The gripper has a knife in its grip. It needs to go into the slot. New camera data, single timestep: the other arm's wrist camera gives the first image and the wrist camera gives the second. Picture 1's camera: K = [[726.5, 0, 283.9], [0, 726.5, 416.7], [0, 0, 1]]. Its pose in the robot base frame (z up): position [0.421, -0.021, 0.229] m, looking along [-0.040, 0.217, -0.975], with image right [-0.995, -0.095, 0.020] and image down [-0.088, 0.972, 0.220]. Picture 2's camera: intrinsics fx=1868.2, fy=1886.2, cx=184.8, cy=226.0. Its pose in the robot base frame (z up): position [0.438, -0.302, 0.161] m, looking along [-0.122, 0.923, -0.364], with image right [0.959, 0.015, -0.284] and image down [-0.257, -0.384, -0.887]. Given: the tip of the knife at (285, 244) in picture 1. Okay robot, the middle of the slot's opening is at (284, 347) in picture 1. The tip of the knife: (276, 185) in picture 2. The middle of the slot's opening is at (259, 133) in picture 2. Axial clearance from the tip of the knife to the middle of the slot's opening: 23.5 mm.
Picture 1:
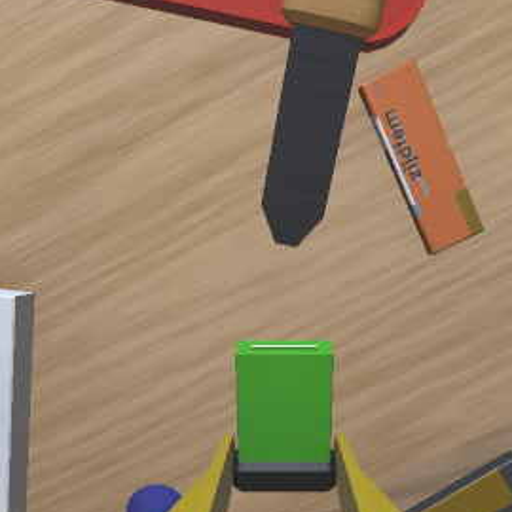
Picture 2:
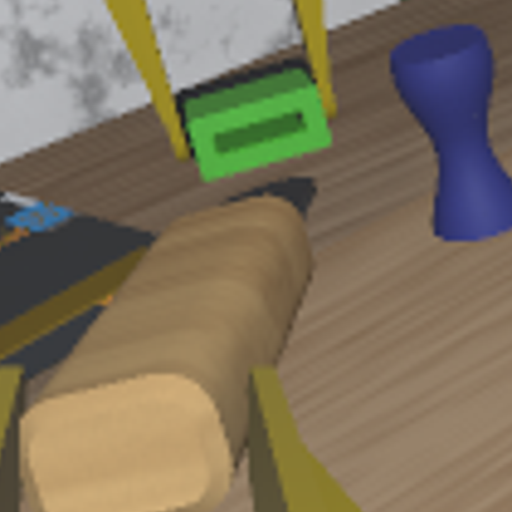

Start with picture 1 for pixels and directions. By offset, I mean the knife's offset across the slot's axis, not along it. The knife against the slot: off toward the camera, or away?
away

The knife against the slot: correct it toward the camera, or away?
toward the camera

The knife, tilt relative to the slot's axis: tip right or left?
left

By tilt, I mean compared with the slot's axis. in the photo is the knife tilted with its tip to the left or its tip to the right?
left

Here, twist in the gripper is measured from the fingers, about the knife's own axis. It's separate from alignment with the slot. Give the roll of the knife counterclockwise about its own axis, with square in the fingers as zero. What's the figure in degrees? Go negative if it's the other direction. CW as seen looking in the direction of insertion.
17.3

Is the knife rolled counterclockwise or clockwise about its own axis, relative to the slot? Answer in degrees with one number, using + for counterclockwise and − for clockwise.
0.8
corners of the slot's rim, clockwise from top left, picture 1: (252, 345), (316, 345), (317, 349), (251, 349)
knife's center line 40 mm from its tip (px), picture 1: (322, 58)
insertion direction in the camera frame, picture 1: [0.00, 0.92, 0.40]
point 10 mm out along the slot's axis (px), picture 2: (263, 141)
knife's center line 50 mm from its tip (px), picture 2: (232, 262)
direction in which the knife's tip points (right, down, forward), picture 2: [0.16, -0.23, 0.96]
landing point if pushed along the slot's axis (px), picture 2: (266, 162)
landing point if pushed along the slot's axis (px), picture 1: (285, 341)
